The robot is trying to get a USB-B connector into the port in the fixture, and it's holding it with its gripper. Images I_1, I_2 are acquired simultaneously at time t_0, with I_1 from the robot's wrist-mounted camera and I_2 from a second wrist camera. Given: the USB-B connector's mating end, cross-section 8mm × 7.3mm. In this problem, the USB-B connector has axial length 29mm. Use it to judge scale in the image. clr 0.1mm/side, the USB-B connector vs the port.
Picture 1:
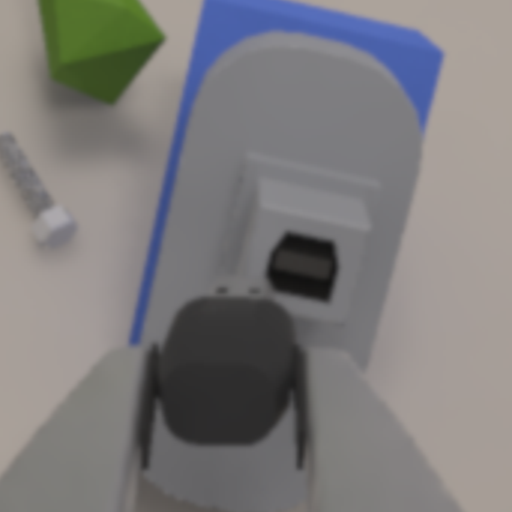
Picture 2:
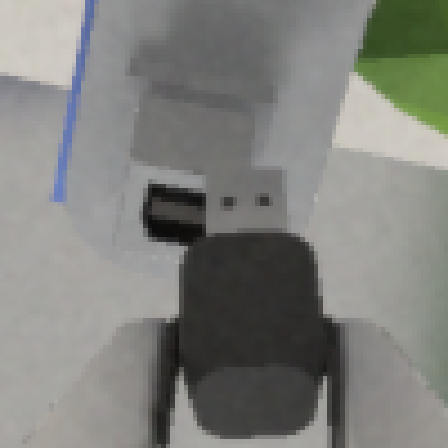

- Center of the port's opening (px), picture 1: [303, 266]
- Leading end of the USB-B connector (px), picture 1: [242, 306]
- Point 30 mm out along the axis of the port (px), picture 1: [314, 363]
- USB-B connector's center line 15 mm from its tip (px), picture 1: [231, 351]
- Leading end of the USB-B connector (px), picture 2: [244, 196]
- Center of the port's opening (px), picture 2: [180, 216]
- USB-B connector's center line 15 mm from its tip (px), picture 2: [249, 291]
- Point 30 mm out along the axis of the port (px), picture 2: [155, 423]
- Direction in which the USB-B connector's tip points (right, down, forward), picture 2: [-0.06, -0.52, 0.85]
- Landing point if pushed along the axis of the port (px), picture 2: [245, 185]
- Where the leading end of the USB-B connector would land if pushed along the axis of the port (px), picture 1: [242, 300]
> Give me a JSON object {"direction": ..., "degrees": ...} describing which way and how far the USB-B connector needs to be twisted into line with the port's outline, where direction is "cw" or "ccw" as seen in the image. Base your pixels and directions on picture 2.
{"direction": "cw", "degrees": 13}
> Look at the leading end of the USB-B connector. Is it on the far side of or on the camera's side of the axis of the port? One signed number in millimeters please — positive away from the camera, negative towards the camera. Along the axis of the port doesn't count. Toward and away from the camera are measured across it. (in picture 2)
-4.8
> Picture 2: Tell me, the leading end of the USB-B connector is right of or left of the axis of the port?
Right
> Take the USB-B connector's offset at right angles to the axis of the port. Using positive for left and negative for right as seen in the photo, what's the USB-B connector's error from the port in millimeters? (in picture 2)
-6.5 mm
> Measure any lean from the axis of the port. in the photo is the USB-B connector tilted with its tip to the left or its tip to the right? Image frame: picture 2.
left
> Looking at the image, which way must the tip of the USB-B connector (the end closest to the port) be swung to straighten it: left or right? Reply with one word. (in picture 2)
right
